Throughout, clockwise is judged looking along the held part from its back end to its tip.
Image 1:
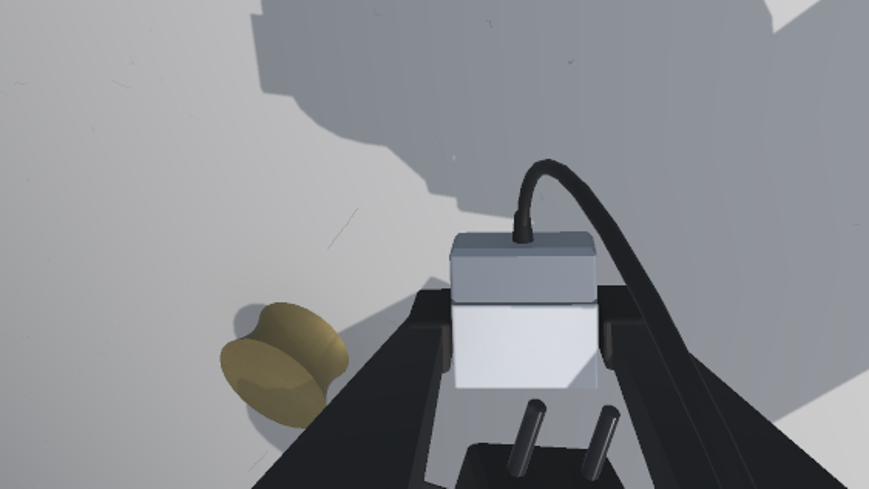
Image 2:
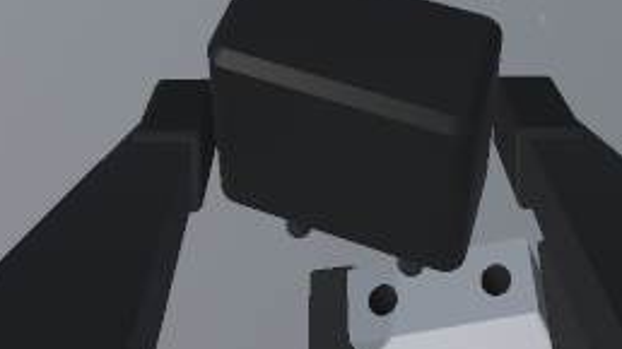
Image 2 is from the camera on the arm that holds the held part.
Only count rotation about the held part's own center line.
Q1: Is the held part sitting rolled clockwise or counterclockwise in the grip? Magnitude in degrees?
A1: Clockwise, 20°
